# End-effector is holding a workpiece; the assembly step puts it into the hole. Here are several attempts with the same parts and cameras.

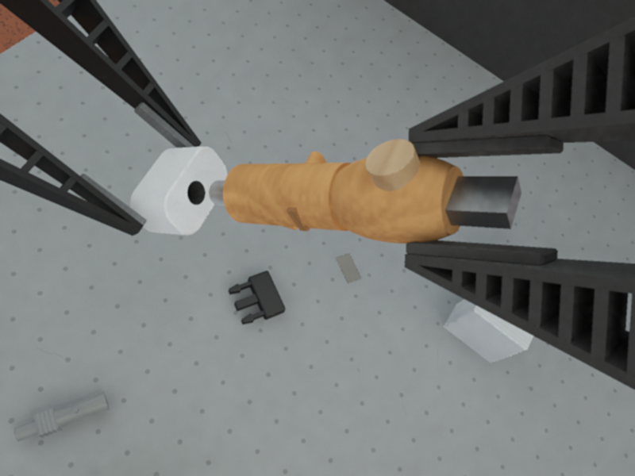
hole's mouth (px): (196, 192)
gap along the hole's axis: 12.5 mm

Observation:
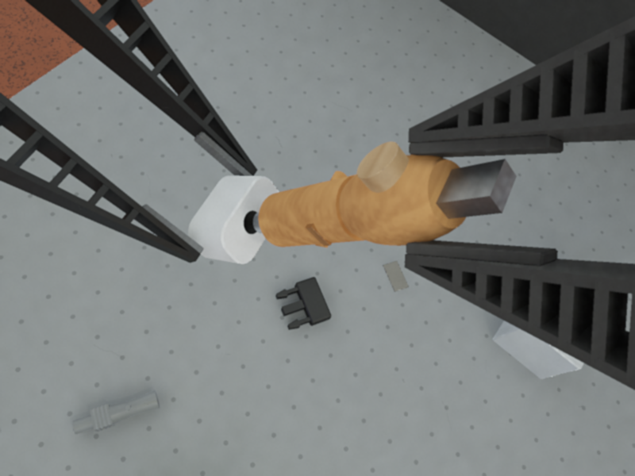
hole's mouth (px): (252, 222)
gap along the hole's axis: 2.6 mm

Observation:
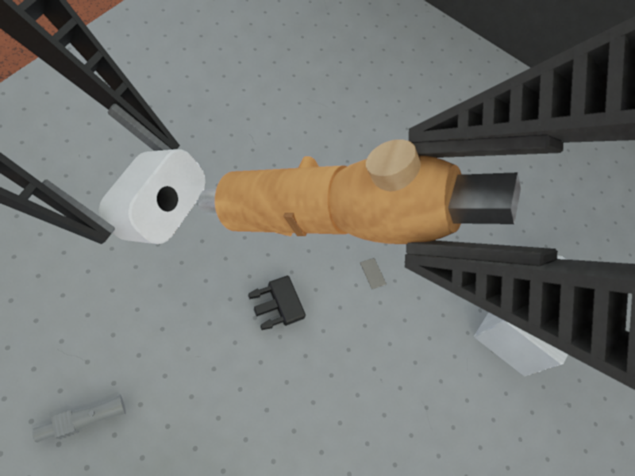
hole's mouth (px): (167, 198)
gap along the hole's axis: 11.8 mm

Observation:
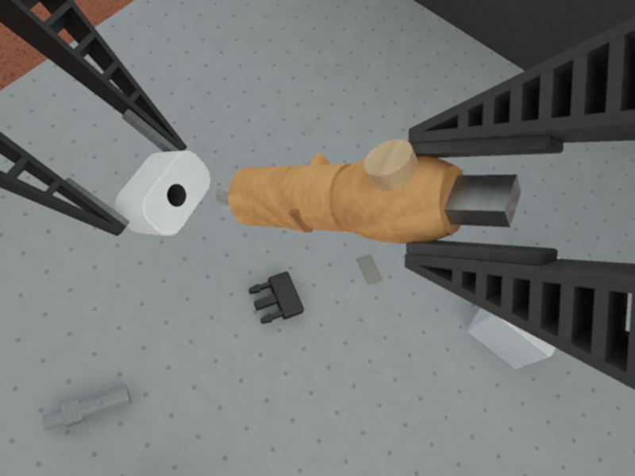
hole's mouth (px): (176, 195)
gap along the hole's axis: 22.8 mm

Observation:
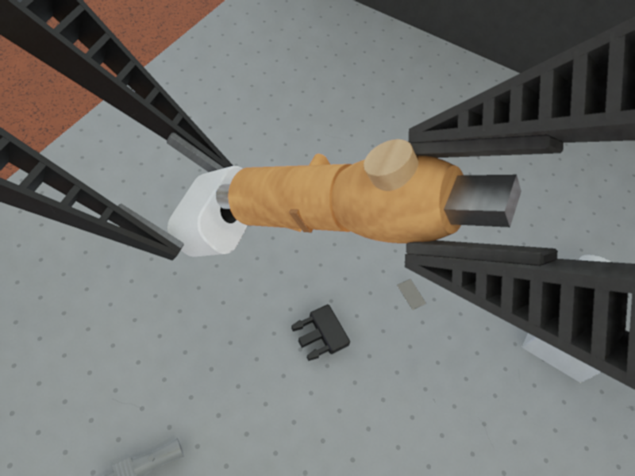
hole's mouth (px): (229, 211)
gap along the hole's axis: 6.0 mm

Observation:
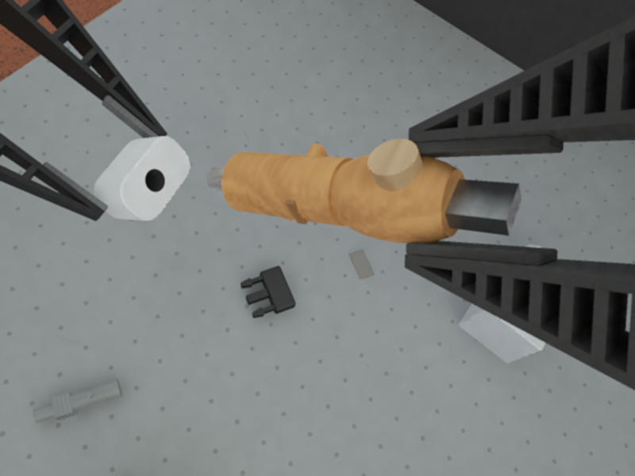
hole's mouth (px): (155, 180)
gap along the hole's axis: 29.6 mm

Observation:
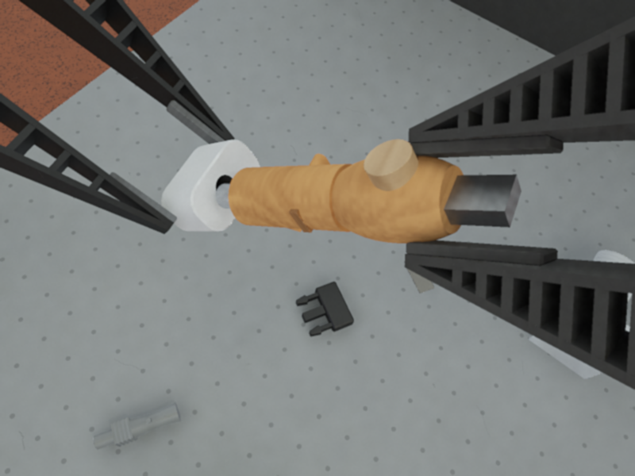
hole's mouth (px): (226, 187)
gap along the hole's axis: 1.6 mm

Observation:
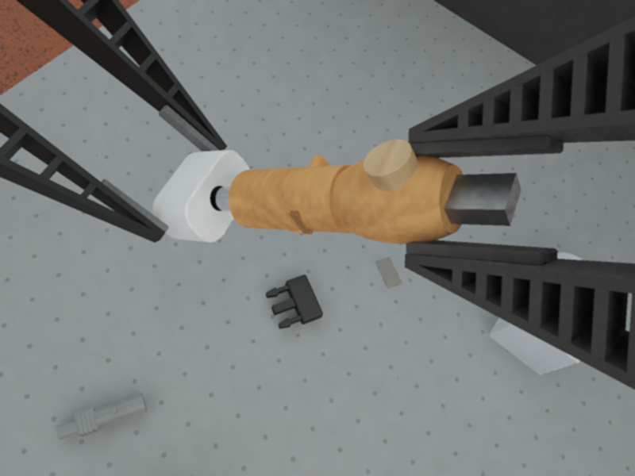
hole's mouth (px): (219, 198)
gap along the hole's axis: 2.3 mm
